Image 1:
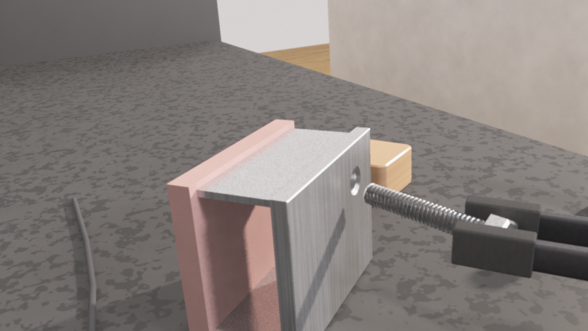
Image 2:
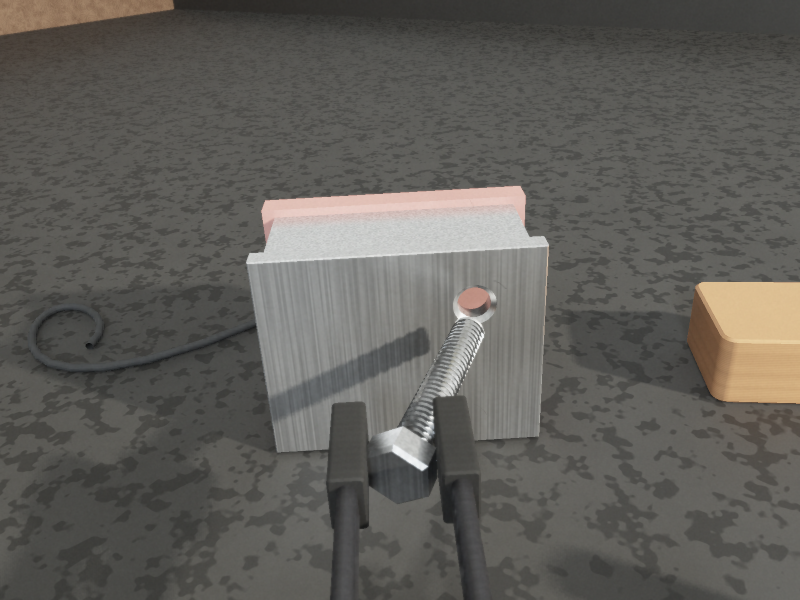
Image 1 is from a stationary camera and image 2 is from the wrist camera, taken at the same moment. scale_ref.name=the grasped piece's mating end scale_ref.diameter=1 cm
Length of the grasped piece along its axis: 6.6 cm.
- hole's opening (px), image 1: (355, 180)
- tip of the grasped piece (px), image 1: (369, 193)
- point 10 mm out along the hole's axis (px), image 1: (376, 182)
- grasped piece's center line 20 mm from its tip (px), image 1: (405, 205)
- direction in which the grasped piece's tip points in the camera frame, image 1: [-0.68, -0.23, 0.70]
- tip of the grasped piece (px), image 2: (469, 330)
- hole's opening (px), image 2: (474, 304)
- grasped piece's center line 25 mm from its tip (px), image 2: (445, 376)
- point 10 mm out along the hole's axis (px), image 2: (479, 320)
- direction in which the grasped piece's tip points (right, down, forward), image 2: [0.33, -0.47, 0.82]
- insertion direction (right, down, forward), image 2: [-0.04, -0.46, 0.89]
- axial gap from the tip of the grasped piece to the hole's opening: 7.8 mm
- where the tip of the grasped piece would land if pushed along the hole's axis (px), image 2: (466, 317)
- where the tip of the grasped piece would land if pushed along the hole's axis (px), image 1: (353, 191)
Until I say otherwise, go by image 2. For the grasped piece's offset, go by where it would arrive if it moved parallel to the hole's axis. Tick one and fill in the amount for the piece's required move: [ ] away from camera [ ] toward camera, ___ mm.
Toward camera, 3.6 mm
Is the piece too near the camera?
No
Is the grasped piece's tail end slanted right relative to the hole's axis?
no
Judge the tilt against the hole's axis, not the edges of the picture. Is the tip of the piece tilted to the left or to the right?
The tip is tilted to the right.
